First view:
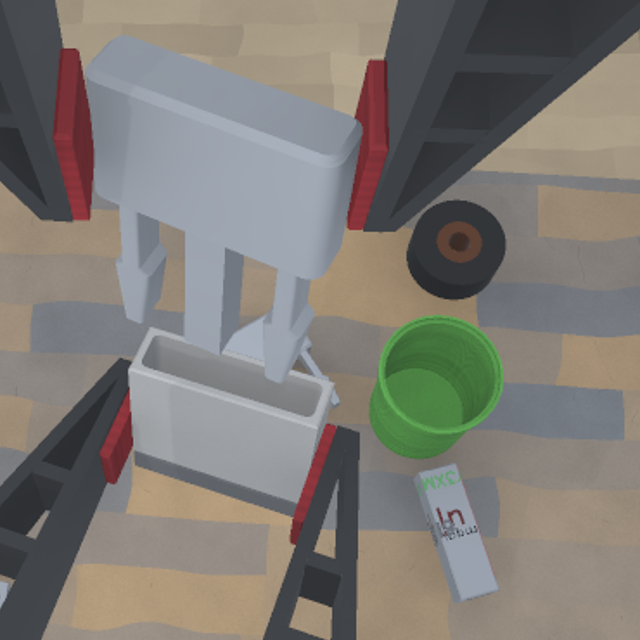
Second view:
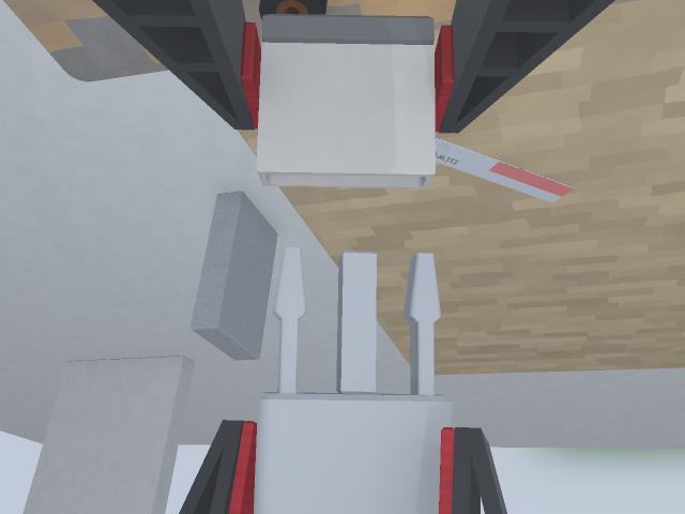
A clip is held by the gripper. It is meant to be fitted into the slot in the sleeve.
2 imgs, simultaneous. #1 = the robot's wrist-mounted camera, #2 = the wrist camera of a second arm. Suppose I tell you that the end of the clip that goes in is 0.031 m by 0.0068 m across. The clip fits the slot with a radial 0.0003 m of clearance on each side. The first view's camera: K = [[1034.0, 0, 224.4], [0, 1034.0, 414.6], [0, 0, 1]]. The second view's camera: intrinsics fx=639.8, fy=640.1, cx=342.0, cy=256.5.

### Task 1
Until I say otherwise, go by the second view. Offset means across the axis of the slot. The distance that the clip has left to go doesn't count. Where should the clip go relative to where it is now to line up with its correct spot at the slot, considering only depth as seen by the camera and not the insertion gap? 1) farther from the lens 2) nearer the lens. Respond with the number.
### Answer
1

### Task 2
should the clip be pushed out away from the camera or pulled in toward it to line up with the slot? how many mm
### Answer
pushed out away from the camera, 4.7 mm

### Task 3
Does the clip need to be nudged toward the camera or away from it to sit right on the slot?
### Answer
Away from it

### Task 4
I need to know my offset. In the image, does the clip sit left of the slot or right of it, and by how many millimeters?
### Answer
Right of it, 2.5 mm
